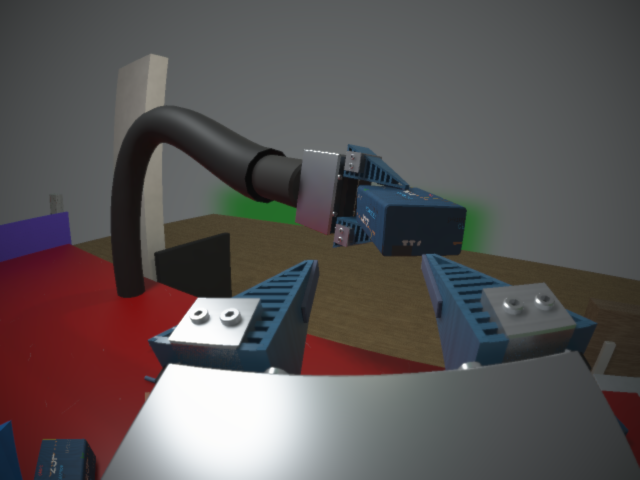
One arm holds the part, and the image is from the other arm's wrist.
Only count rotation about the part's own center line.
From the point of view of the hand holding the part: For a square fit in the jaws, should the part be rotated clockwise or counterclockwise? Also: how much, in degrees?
counterclockwise, 7 deg
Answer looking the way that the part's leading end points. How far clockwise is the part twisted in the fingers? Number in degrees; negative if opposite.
7
